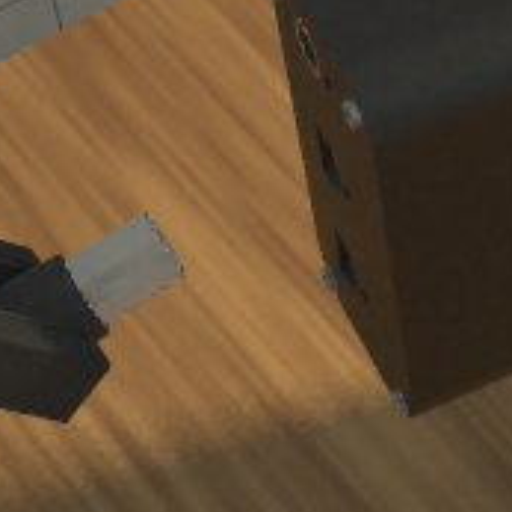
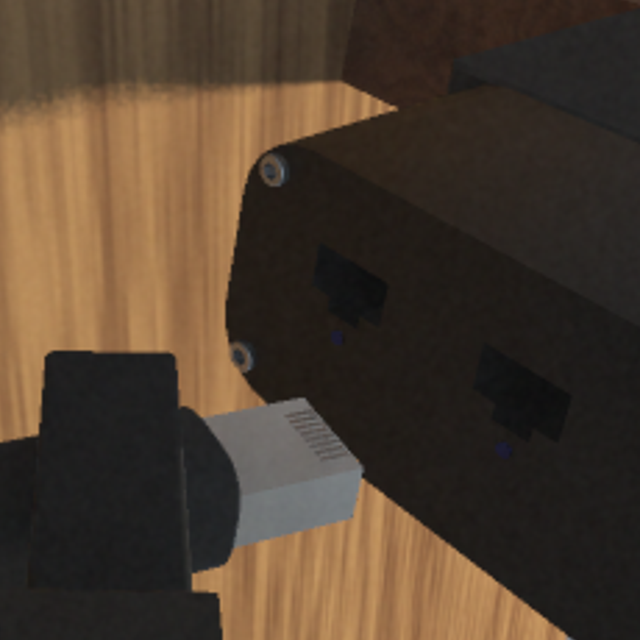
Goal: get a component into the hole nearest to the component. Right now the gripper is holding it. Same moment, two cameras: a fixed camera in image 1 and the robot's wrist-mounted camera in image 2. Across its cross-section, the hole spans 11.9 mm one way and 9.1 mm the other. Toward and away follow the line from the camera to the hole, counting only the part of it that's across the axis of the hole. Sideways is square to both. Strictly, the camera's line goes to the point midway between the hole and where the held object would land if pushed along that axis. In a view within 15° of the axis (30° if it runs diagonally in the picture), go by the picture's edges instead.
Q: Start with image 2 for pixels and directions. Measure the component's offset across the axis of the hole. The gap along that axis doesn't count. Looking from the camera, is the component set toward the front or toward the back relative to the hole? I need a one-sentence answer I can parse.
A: It is set toward the back.
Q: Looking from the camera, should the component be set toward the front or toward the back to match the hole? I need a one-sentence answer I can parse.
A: It should be set toward the front.
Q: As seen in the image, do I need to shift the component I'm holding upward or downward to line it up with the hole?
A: downward
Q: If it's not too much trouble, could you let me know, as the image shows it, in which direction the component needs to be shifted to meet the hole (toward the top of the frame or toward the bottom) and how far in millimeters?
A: Toward the bottom of the frame, 4.0 mm
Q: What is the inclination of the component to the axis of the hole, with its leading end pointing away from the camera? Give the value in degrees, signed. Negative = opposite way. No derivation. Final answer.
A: -9
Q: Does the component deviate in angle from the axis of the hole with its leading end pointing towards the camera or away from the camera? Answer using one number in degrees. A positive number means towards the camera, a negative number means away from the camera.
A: 9
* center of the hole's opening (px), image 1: [327, 159]
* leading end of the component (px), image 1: [166, 244]
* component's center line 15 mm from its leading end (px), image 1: [85, 293]
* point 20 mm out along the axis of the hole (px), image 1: [212, 204]
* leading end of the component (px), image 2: [329, 455]
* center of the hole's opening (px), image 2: [520, 392]
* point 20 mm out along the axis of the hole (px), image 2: [416, 453]
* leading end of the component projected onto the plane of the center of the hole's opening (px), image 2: [484, 370]
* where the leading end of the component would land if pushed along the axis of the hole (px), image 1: [330, 179]
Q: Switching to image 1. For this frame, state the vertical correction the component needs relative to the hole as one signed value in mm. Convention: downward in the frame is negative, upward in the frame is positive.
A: +3.3 mm
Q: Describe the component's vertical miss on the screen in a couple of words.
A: Too far down
